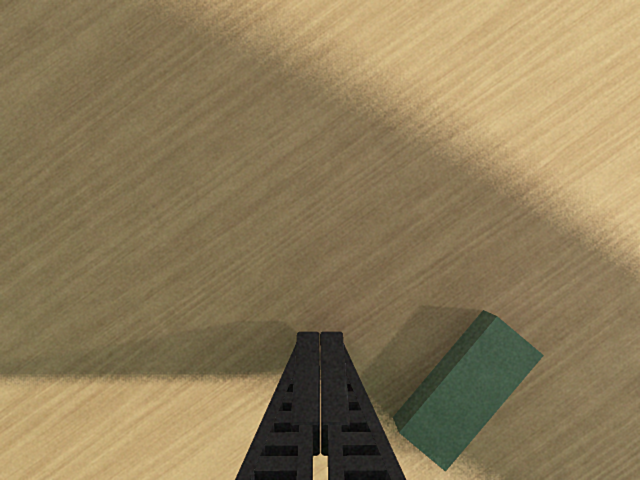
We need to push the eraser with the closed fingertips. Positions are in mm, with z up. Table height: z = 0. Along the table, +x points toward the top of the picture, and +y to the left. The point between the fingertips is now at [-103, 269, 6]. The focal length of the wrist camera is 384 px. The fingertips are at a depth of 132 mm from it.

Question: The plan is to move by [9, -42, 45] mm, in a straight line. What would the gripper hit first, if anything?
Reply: Nothing

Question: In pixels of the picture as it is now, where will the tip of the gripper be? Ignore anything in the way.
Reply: [506, 363]

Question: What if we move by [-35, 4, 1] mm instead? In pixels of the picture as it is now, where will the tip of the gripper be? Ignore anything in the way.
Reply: [309, 449]
